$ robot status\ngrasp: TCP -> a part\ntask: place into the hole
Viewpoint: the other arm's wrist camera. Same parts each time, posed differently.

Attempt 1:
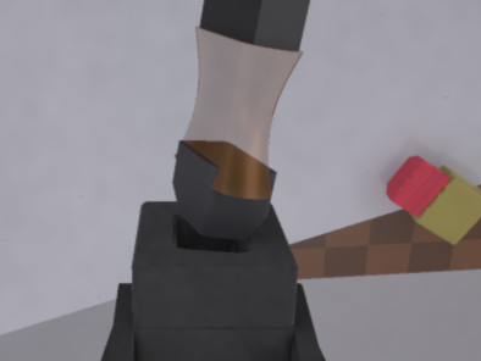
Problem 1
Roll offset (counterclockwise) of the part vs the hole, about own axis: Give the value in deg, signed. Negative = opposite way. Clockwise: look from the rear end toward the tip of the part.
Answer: 20.7
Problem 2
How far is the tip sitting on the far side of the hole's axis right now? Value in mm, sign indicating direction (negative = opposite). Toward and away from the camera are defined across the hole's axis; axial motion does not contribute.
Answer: 0
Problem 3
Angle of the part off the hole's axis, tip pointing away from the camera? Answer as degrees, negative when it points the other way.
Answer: -0.6
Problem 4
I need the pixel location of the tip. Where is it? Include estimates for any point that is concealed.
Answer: (210, 224)
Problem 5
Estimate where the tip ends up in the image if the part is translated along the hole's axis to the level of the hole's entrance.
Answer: (210, 230)

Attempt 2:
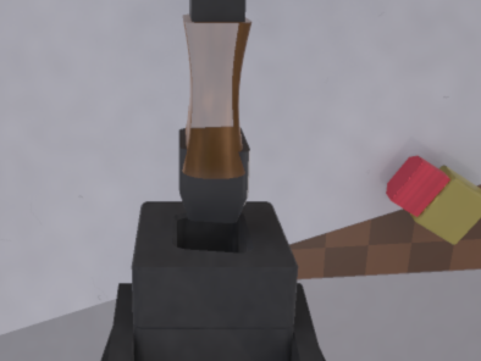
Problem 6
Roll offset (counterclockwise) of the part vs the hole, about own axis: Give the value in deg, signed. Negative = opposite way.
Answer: 0.0
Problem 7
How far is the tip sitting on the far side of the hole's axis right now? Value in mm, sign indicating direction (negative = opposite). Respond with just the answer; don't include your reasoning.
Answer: 0
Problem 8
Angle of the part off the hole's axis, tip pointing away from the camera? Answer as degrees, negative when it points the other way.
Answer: 0.0
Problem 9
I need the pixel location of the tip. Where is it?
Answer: (210, 209)
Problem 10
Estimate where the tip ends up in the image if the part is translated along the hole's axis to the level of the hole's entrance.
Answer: (210, 229)

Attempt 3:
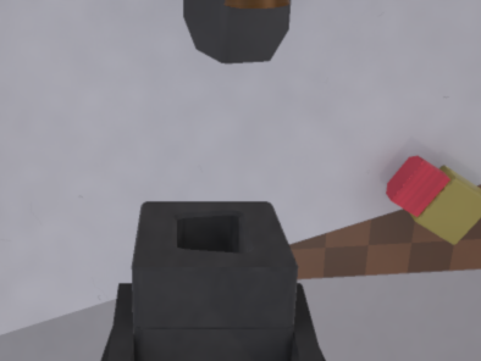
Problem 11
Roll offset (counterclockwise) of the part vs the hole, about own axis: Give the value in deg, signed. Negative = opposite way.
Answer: 21.7
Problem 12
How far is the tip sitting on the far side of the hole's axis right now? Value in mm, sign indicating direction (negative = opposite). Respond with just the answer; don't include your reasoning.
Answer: 4
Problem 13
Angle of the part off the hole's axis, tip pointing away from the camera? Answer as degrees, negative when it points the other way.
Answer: 7.6
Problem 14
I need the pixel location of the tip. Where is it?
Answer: (230, 53)
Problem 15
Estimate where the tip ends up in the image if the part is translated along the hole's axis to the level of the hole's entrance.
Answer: (225, 222)

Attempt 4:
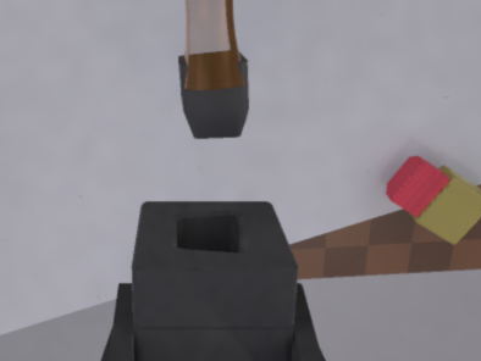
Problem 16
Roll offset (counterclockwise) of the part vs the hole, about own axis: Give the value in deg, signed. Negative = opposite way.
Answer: 1.1
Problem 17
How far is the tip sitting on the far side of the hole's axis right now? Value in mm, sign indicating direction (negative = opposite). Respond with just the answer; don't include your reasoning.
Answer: 8
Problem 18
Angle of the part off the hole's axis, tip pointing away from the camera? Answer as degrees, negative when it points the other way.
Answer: 0.3
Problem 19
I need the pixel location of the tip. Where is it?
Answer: (215, 130)
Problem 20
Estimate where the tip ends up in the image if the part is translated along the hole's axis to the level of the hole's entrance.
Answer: (213, 212)

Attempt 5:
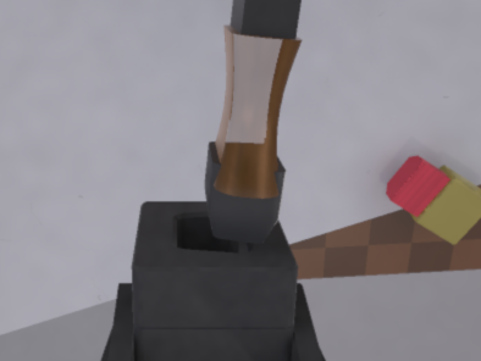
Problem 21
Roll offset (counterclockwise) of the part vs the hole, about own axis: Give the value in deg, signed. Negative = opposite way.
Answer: 0.0
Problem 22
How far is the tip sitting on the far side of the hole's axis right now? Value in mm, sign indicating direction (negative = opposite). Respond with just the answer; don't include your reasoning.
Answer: -4
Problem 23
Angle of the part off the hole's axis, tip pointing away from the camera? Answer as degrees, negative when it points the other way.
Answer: -0.8
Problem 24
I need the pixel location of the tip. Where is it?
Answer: (235, 227)
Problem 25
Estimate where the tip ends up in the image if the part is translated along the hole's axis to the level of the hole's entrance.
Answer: (234, 239)

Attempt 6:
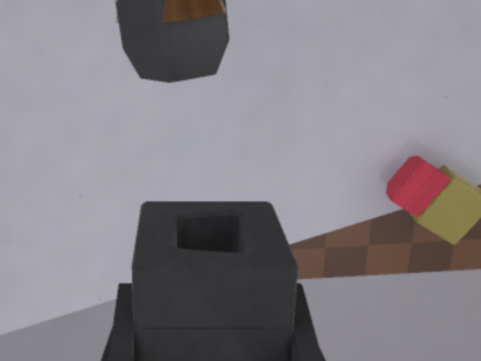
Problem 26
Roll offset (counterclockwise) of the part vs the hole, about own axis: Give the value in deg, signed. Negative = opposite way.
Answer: 28.6
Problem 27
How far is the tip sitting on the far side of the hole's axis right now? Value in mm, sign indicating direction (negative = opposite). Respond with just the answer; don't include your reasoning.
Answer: 2
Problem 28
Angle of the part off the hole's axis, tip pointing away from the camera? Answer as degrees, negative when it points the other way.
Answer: 0.6
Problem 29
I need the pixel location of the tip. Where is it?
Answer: (175, 76)
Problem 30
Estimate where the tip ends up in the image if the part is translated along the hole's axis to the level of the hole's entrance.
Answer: (175, 225)
